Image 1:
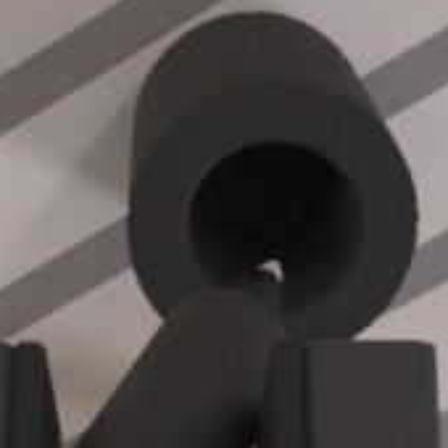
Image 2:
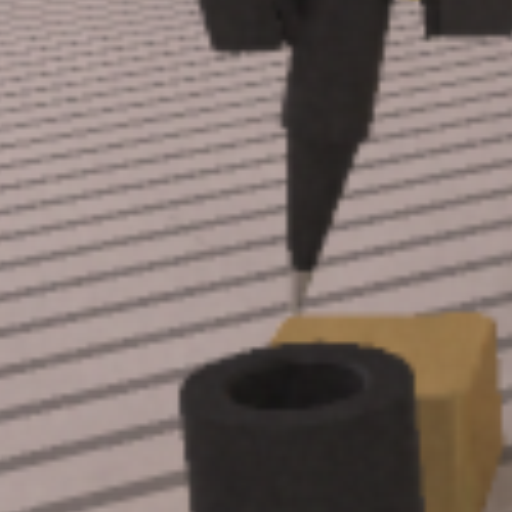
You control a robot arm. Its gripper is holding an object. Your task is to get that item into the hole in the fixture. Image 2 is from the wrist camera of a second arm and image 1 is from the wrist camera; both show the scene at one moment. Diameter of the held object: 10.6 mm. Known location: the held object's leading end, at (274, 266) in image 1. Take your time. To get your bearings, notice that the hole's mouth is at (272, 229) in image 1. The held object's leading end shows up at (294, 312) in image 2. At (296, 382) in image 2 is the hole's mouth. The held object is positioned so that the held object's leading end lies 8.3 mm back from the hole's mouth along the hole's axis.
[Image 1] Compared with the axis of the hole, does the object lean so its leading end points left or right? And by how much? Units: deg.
13 degrees right
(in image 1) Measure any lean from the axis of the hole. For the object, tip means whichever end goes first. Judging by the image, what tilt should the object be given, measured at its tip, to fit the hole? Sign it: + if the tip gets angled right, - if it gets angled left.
-13°
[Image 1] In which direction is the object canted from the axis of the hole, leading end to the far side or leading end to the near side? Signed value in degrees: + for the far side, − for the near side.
4
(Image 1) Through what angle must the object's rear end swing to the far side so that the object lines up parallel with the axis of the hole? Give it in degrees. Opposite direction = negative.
4
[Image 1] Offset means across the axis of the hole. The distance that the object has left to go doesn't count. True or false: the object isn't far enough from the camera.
False
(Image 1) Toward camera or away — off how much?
0.8 mm away from the camera.
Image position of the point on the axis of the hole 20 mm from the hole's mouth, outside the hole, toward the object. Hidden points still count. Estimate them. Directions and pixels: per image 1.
(288, 299)
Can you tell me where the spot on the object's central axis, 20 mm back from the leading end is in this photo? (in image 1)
(230, 342)
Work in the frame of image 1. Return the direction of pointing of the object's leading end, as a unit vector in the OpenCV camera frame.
[0.24, -0.45, 0.86]
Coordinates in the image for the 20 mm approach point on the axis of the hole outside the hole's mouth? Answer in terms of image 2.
(281, 219)
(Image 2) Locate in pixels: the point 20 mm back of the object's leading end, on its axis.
(321, 150)
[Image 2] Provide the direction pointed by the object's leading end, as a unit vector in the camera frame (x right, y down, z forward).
[-0.15, 0.96, 0.23]
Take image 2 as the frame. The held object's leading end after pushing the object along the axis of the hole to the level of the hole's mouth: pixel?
(300, 379)
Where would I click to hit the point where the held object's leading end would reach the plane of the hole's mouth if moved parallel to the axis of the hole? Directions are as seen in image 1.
(268, 239)
